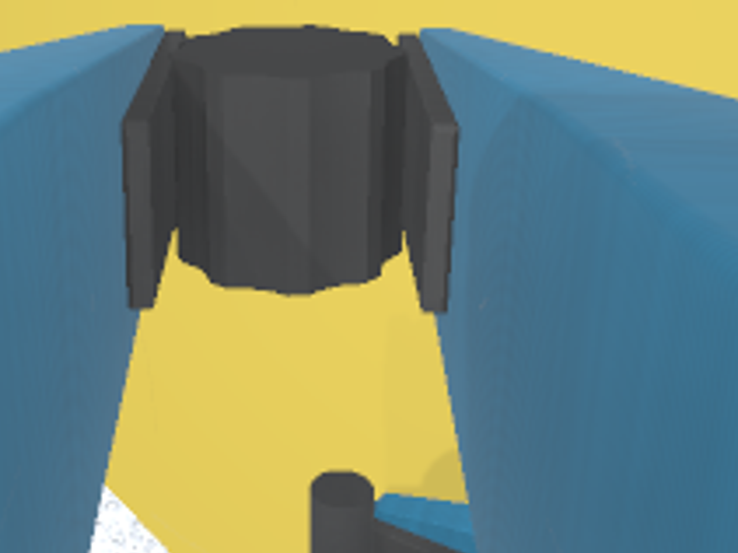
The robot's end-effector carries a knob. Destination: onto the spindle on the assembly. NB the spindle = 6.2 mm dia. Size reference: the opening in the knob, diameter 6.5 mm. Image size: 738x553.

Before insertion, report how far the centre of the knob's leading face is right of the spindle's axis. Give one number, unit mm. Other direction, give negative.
-5

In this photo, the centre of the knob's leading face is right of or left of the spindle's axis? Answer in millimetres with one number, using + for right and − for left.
-5

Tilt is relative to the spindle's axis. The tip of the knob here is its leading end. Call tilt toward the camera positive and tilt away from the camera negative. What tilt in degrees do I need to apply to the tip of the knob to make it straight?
+1.9°

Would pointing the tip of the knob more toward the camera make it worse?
No

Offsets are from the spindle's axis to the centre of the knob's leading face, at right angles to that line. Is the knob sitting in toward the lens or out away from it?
out

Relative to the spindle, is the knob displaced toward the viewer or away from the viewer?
Away from the viewer

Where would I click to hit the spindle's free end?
[342, 488]

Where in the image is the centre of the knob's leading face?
[289, 247]

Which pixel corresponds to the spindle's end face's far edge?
[341, 469]

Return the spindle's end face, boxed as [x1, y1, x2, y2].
[309, 469, 374, 508]

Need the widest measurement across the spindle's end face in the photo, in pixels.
64 px

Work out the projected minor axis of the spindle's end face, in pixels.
38 px

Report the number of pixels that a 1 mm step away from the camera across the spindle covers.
6.2

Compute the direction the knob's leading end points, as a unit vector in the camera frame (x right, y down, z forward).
[0.00, 0.96, 0.28]

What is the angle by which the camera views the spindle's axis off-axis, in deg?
55.9°

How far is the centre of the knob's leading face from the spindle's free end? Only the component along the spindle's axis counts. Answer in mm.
22 mm

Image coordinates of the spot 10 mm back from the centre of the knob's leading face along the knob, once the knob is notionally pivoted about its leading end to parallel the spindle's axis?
[289, 148]

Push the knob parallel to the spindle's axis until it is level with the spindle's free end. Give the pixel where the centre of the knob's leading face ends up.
[288, 446]
